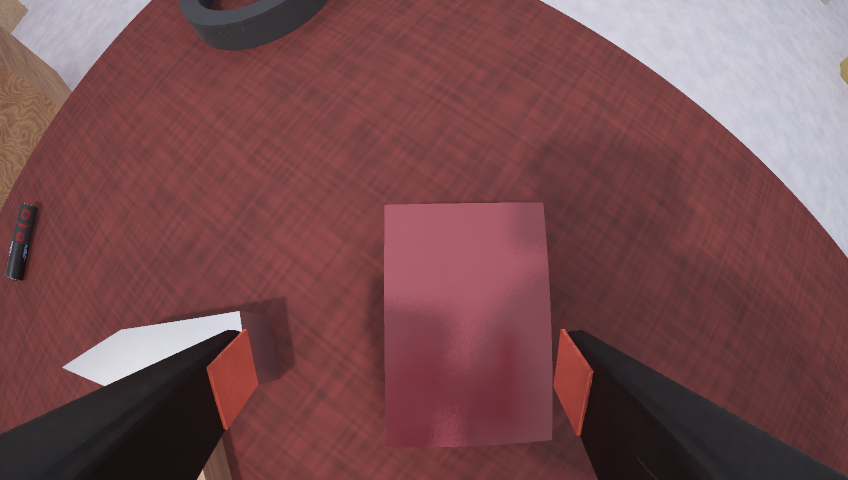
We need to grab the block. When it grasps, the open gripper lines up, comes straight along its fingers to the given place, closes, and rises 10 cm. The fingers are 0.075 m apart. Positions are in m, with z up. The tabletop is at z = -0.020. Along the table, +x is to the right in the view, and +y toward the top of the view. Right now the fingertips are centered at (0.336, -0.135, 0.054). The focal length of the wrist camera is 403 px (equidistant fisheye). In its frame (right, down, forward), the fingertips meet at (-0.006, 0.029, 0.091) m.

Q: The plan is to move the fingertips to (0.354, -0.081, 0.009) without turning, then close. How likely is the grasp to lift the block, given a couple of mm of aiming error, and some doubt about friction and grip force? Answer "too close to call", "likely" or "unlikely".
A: likely

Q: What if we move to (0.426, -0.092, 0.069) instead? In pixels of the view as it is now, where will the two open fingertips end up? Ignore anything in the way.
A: (627, 170) and (815, 185)

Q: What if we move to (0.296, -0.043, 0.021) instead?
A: (224, 110) and (406, 95)
